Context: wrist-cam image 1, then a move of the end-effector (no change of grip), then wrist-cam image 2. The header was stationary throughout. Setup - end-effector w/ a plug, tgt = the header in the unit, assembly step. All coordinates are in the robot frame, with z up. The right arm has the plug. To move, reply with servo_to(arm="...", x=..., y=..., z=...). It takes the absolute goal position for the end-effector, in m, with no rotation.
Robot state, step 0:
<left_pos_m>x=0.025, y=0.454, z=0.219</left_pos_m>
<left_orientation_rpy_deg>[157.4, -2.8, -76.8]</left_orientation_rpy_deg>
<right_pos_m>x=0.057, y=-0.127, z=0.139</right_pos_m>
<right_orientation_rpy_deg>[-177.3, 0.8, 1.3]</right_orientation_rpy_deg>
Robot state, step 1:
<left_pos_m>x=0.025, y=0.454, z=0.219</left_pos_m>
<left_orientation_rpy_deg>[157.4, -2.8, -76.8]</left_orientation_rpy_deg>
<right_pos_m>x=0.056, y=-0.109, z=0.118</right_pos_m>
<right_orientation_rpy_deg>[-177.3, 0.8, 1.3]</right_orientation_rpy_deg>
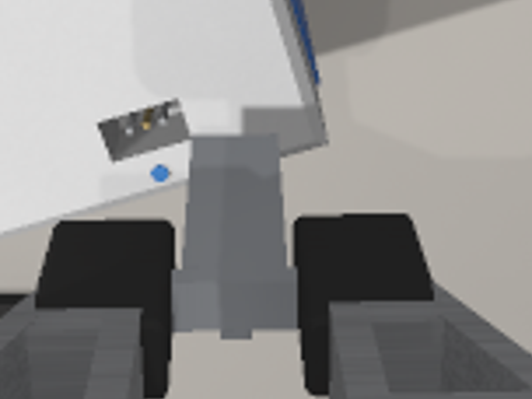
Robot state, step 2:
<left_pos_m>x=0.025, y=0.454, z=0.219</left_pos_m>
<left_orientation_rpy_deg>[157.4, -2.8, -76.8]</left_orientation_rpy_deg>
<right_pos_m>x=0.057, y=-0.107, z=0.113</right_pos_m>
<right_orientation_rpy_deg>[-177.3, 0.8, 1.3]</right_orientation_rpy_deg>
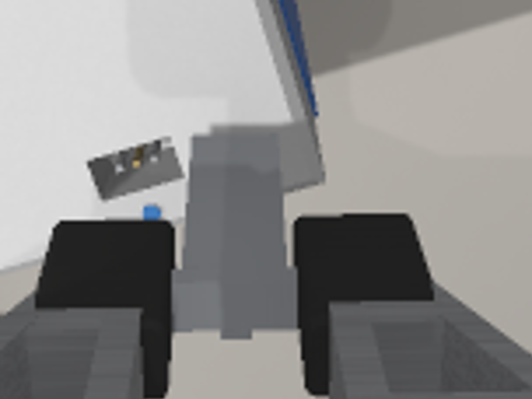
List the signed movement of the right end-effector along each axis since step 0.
x=0.000, y=0.020, z=-0.026
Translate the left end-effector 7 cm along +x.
servo_to(arm="left", x=0.095, y=0.454, z=0.219)
